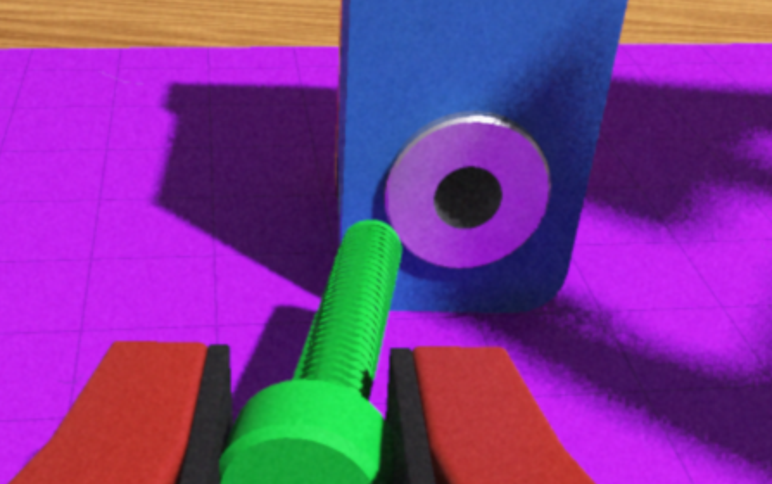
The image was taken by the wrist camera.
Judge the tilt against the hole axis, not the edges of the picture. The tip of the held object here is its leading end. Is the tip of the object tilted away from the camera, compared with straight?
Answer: Yes
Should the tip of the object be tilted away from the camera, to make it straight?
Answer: No
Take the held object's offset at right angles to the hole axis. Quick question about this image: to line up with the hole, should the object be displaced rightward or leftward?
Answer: It should be displaced rightward.
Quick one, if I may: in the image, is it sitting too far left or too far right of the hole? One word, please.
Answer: left
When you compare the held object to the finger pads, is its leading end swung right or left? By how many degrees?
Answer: Right, 9 degrees
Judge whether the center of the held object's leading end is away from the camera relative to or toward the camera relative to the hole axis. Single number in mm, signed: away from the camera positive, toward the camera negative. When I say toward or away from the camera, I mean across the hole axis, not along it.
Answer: 0.3
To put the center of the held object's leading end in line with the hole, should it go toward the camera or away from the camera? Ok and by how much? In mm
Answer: Toward, 0.3 mm
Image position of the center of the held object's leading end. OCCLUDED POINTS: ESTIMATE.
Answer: (371, 247)
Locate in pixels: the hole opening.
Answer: (467, 198)
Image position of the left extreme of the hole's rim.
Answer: (433, 204)
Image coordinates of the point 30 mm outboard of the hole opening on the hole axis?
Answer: (498, 331)
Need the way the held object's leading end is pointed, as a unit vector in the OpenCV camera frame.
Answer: [0.14, -0.58, 0.80]
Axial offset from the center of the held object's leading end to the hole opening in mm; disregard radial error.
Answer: 7.7 mm
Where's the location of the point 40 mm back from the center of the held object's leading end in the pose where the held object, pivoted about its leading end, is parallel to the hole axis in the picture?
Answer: (387, 461)
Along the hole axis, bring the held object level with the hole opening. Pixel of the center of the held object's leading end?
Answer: (369, 217)
